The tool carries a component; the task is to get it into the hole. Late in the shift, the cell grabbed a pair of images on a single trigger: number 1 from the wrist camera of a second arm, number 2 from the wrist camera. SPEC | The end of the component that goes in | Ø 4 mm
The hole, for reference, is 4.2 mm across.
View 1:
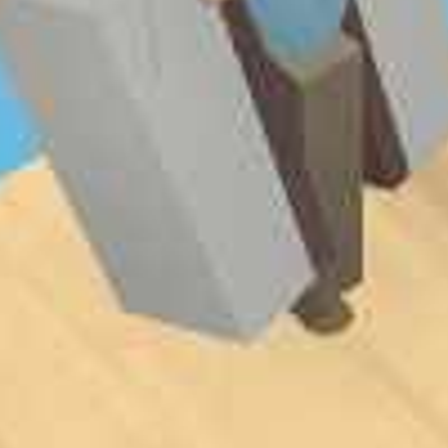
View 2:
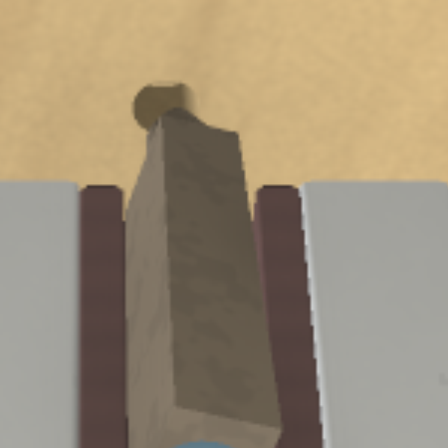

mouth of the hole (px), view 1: [326, 314]
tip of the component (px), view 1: [310, 314]
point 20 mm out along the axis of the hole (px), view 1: [315, 130]
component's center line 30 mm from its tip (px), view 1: [293, 26]
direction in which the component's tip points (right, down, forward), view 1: [0.02, 0.62, 0.78]
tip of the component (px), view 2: [177, 121]
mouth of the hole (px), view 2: [166, 107]
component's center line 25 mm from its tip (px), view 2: [197, 415]
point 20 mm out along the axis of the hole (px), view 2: [179, 331]
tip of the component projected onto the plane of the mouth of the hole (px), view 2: [177, 120]
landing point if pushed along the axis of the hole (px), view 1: [311, 315]
